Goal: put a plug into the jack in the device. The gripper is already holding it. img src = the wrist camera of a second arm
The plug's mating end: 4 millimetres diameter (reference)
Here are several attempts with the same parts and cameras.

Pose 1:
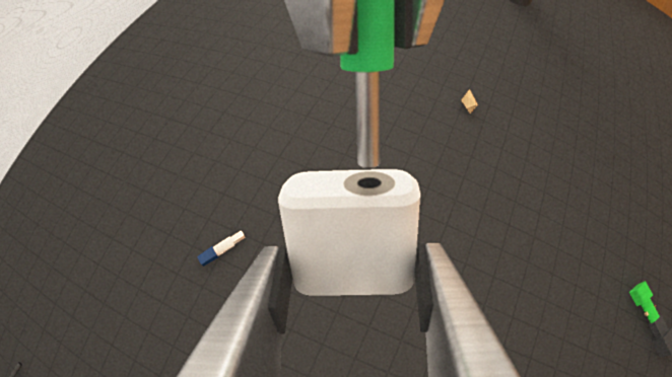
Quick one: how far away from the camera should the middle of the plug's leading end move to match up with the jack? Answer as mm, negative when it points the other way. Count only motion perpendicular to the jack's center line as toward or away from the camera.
0

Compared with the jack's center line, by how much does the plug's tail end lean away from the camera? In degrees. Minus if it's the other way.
0
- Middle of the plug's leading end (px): (369, 165)
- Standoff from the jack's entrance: 4 mm

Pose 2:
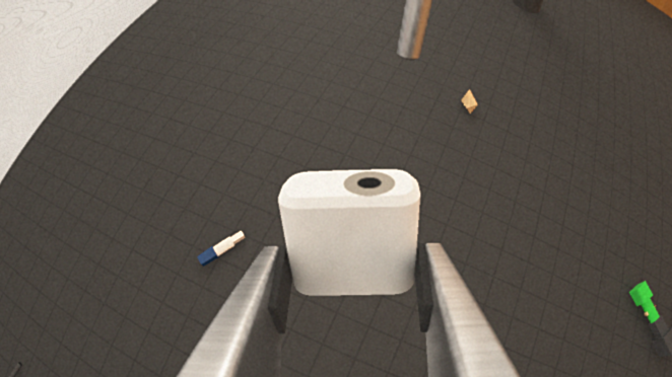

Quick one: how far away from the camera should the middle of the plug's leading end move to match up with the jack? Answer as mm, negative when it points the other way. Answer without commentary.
-4

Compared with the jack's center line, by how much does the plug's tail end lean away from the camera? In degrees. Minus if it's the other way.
-12
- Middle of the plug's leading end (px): (407, 57)
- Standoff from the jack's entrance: 23 mm

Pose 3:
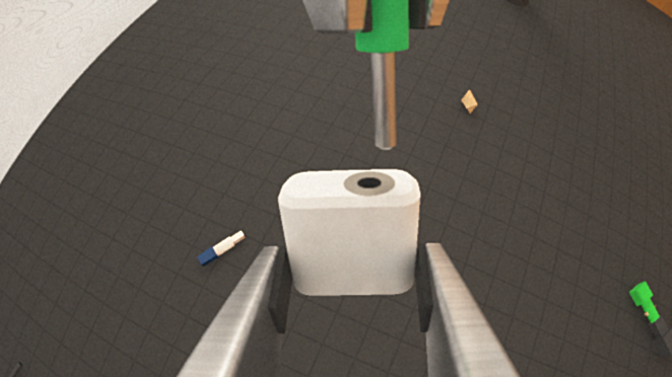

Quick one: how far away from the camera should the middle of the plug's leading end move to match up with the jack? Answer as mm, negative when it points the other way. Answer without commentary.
-2

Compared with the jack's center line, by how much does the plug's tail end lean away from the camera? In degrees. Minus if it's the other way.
-1
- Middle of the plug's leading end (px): (385, 146)
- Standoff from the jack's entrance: 7 mm

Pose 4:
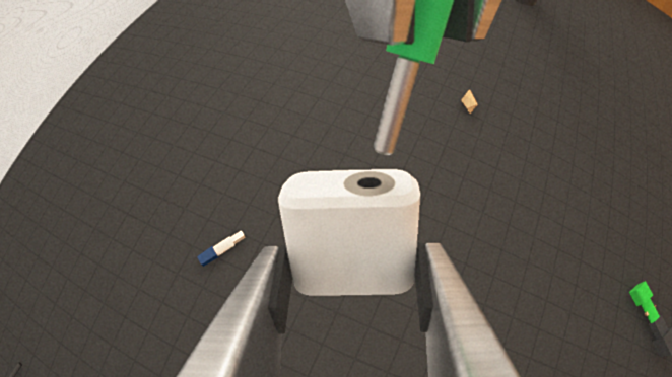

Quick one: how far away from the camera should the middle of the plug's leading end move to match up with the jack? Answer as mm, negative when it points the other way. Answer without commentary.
-2

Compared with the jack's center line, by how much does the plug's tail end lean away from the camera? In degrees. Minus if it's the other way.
7
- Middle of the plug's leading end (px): (382, 152)
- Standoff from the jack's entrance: 5 mm

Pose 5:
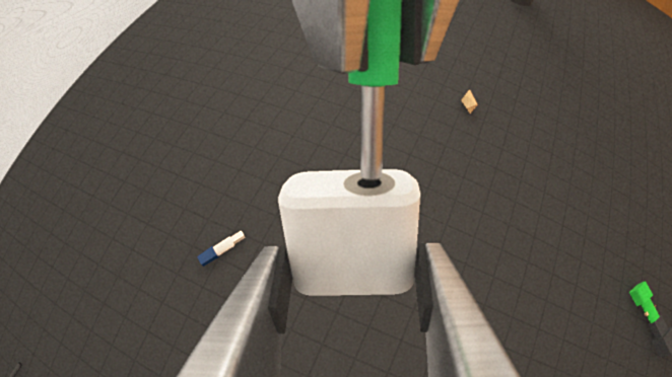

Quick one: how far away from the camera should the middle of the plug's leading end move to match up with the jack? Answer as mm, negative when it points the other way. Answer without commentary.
-1

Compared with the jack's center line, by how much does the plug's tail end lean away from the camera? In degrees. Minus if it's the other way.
6
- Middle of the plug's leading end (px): (371, 178)
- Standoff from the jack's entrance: 0 mm

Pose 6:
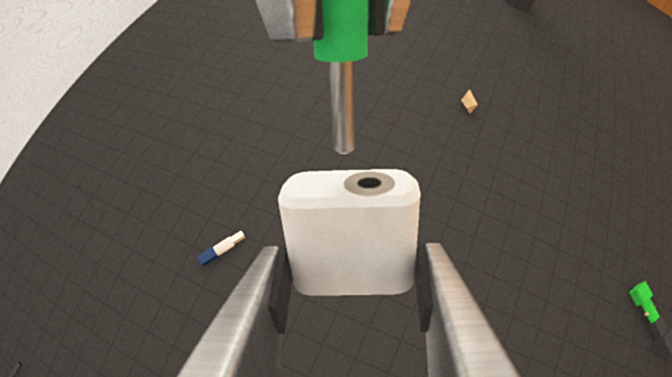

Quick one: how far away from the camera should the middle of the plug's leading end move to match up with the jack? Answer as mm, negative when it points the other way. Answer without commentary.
-2

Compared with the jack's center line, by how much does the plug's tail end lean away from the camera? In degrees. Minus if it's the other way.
-6
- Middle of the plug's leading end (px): (344, 150)
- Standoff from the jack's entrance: 6 mm

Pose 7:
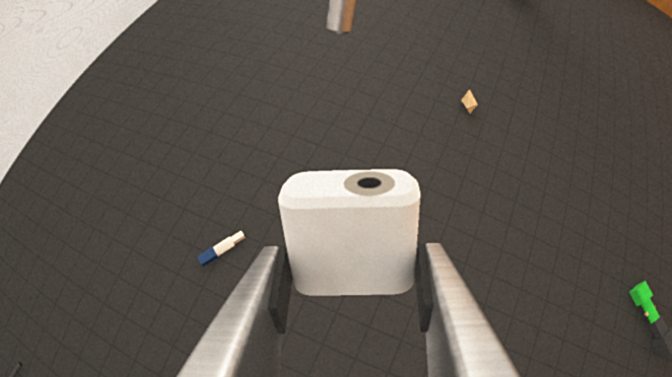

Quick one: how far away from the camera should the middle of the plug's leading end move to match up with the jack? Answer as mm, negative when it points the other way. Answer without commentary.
1

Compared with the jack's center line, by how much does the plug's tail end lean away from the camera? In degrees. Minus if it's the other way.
-7
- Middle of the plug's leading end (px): (338, 31)
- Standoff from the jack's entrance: 28 mm

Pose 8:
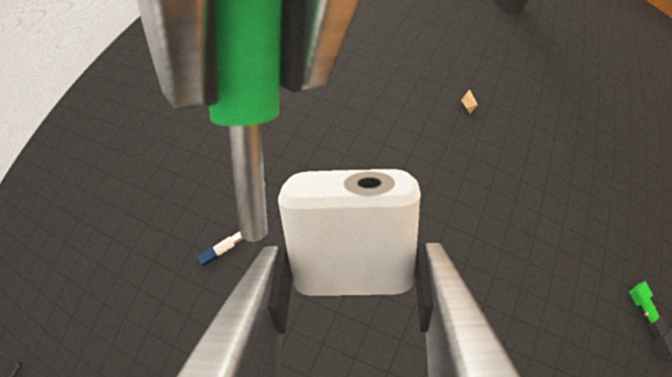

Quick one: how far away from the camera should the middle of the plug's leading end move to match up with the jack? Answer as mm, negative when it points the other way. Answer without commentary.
16
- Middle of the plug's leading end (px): (254, 235)
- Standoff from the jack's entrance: 3 mm
